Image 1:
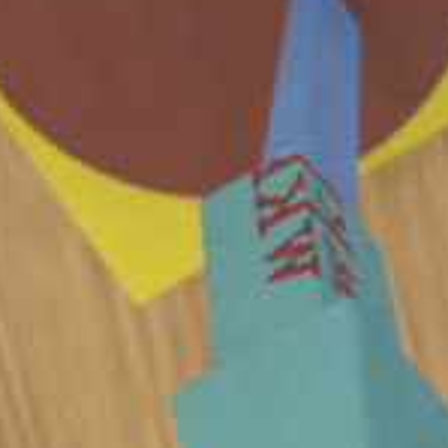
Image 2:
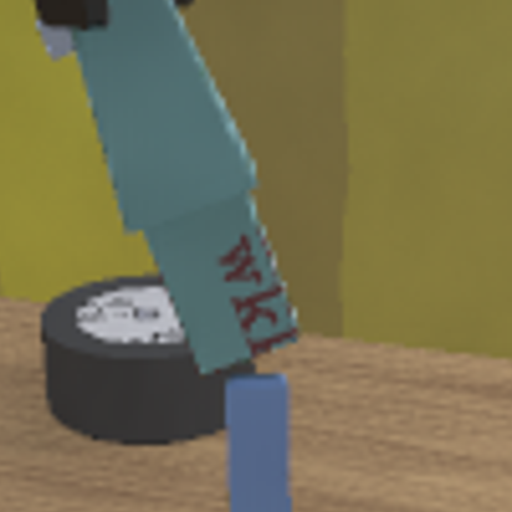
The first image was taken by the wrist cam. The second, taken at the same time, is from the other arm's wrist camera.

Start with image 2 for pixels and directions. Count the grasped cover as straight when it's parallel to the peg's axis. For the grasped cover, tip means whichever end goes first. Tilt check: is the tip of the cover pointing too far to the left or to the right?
right
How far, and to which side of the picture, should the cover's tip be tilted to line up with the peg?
19° to the left
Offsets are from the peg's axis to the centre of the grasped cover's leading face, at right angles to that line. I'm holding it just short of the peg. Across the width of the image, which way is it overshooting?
To the left.
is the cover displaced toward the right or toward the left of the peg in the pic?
toward the left
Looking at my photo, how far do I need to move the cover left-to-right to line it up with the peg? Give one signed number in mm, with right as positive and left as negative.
+1.0 mm
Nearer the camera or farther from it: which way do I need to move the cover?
Nearer the camera.
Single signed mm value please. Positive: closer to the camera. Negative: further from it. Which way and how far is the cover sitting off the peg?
-2.4
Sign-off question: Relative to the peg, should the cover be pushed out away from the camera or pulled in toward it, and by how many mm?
In toward the camera, 2.4 mm
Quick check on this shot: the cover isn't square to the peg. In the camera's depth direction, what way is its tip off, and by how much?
Toward the camera, 2°
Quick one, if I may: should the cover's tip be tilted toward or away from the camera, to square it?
Away
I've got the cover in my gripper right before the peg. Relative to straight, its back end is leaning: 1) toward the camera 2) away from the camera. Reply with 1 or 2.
2
